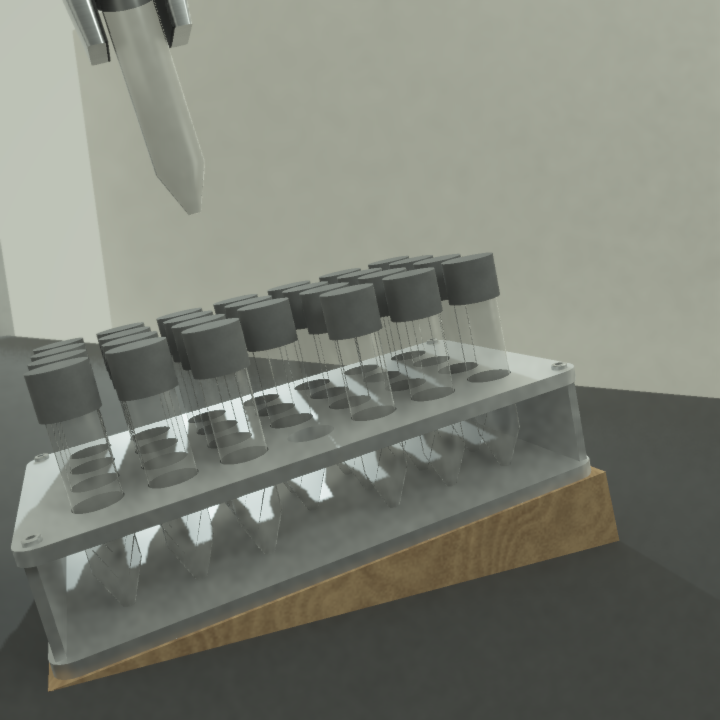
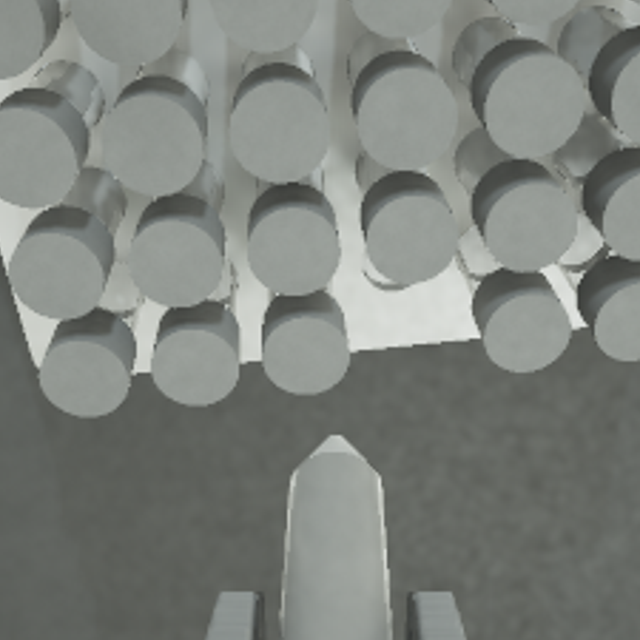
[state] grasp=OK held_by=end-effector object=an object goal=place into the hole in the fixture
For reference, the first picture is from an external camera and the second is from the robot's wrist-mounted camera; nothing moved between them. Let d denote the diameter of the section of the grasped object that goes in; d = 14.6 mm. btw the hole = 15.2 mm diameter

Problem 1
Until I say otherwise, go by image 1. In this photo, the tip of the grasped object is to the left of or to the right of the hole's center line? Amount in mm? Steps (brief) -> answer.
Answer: Tip at [195, 213], hole at [310, 433]
Gap along the axis ≈ 74.1 mm
Pushed straight in, it lands at [256, 450]
Its miss has a component of 57.3 px to the left
Scale that way ≈ 3.2 px/mm
Offset = 57.3 / 3.2 = 17.9 mm
Final answer: Left, 17.9 mm
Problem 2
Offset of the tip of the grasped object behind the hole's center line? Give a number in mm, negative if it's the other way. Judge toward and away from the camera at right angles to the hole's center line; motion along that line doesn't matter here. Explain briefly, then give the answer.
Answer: Image 1: tip at [195, 213], hole at [310, 433]
Image 2: tip at [335, 443], hole at [393, 262]
Let g be the gap along the axis, d the offset away from image 1's camera, and s the offset to the right in image 1
s ≈ -17.9 mm
In image 1 it looks 70.3 mm out along the axis: 0.96 g + 0.28 d + 0.01 s = 70.3
In image 2 it looks 26.5 mm out along the axis: 0.41 g - 0.84 d + 0.36 s = 26.5
Solving: g = 74.3 mm, d = -3.0 mm
Final answer: -3.0
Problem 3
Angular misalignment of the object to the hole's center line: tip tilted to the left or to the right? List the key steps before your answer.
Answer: Tip at [195, 213]
50 mm back along its center line: [138, 38]
If it were straight, that would be at [149, 35]
The difference has a component of 11.0 px to the left
At about 3.64 px/mm, that's 11.0 / 3.64 = 3.0 mm
Its back end leans asin(3.0 / 50) = 3° that way, so its tip points to the right
Final answer: Right
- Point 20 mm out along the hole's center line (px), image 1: [296, 373]
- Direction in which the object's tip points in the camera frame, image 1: [0.27, 0.94, 0.20]
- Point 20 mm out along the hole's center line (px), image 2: [403, 298]
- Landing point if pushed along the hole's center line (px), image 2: [316, 266]
